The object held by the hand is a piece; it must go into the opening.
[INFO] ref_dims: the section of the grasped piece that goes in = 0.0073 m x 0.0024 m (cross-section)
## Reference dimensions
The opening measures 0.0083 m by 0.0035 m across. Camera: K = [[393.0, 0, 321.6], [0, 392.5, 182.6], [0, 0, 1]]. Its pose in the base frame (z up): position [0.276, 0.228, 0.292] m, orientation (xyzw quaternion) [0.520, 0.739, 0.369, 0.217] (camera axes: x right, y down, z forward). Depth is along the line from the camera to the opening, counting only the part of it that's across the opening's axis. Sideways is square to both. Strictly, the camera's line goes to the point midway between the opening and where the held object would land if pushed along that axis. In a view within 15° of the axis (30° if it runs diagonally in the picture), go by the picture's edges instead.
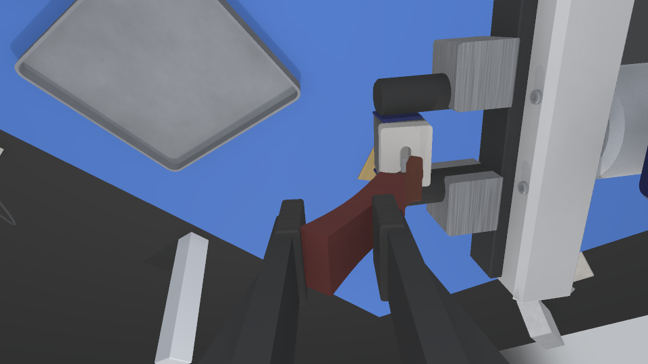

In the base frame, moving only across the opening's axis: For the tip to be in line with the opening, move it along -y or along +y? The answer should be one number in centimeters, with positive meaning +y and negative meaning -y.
-0.7

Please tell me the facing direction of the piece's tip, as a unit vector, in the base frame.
[0.10, 0.71, -0.70]

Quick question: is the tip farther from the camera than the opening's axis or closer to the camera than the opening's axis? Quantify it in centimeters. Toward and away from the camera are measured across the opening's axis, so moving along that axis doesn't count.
0.8 cm farther

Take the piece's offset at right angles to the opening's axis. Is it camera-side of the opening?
No.

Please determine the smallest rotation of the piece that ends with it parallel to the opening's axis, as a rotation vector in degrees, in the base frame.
[-28, -12, -16]
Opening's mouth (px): x=406, y=158
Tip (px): x=421, y=173
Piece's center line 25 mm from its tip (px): x=389, y=200
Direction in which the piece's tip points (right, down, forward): [0.58, -0.35, 0.74]
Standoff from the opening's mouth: 0.0 cm
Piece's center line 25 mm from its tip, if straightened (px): x=440, y=204
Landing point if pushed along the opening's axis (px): x=421, y=173
